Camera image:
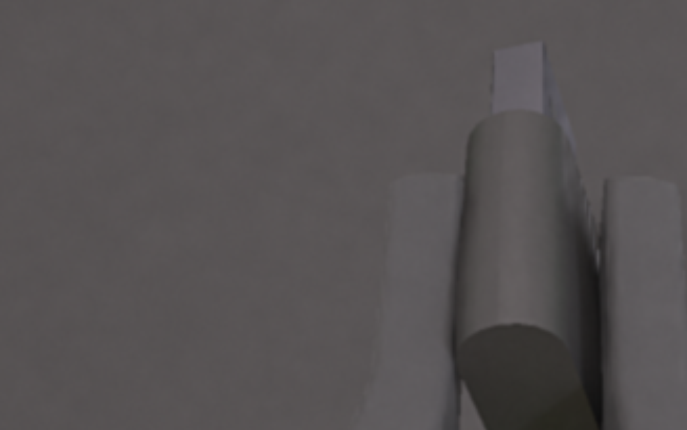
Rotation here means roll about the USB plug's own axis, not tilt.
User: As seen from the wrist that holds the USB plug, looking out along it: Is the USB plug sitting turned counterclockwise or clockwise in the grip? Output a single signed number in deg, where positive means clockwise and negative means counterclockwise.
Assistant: -15
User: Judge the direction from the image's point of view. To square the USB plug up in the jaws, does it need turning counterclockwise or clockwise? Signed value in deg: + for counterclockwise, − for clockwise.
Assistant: -15
